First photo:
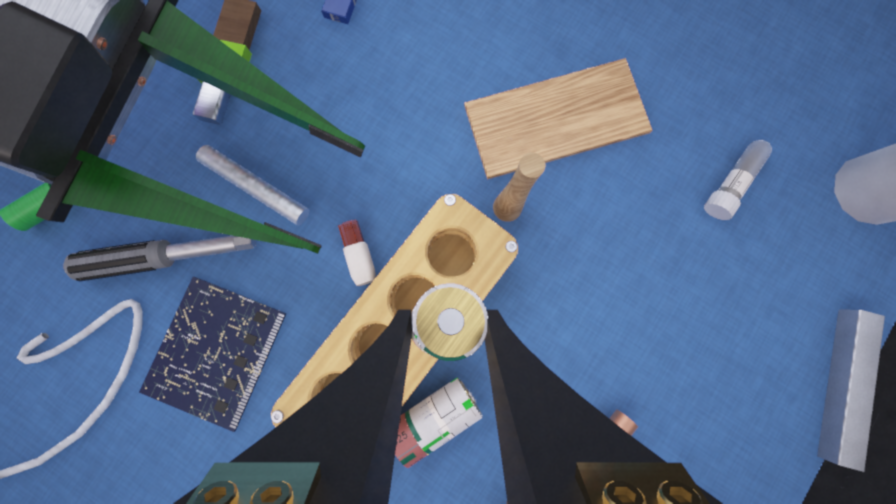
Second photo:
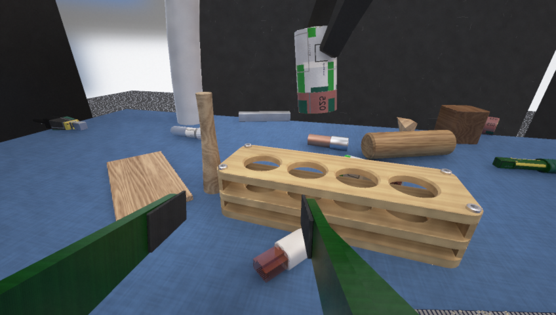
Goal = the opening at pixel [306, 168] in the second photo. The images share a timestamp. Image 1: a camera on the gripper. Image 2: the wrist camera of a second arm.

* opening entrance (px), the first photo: (414, 299)
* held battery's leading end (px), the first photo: (437, 325)
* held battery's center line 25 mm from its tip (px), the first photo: (443, 323)
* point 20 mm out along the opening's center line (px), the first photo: (411, 298)
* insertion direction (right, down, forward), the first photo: [0.00, 0.13, 0.99]
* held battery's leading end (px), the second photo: (317, 110)
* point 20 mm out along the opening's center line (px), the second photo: (308, 141)
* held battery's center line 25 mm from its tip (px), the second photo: (316, 72)
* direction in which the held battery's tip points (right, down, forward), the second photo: [0.09, 0.94, 0.33]
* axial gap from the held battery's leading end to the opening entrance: 36.2 mm
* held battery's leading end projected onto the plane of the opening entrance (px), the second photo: (313, 158)
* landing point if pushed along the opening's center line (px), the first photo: (439, 323)
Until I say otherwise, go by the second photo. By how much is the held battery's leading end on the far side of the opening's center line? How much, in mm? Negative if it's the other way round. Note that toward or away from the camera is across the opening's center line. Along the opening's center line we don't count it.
+17.8
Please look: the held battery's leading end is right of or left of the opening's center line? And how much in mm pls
4.0 mm right
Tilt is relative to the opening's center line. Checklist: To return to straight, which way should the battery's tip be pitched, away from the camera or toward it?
The tip should be pitched 4° away from the camera.
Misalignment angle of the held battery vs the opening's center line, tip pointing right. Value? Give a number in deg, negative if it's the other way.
+6
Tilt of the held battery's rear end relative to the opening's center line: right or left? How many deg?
6° left
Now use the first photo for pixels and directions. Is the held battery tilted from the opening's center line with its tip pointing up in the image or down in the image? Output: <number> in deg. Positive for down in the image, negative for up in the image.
+4
